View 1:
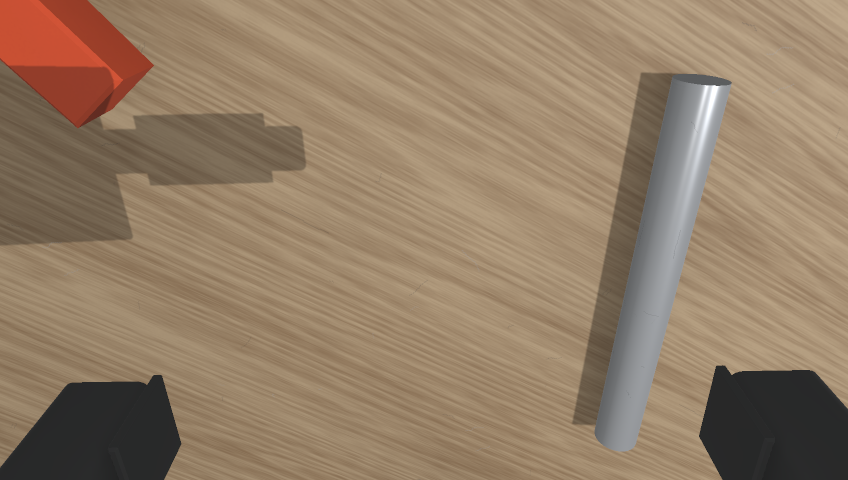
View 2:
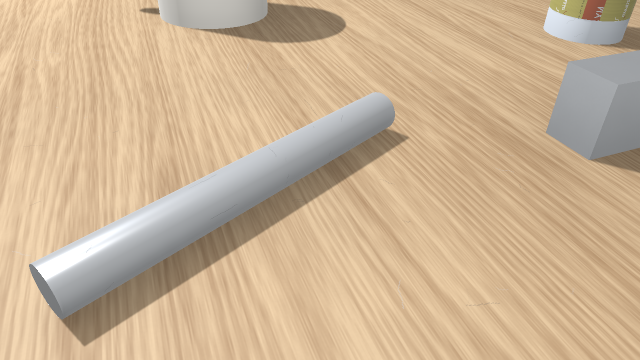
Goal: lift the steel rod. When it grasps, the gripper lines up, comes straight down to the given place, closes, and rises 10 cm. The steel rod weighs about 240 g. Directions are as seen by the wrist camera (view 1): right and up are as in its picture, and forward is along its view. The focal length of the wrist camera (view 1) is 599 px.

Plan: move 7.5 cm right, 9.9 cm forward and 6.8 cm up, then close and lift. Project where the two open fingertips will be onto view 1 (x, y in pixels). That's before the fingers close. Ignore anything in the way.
(541, 106) and (796, 100)

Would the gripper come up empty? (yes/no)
no

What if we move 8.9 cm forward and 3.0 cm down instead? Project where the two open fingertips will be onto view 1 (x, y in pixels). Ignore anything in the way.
(297, 425) and (565, 421)

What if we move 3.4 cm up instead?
(172, 182) and (706, 170)

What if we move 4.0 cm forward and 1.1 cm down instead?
(250, 408) and (618, 402)

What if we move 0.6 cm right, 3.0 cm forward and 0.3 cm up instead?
(267, 354) and (667, 347)

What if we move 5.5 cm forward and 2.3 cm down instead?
(268, 438) and (598, 433)
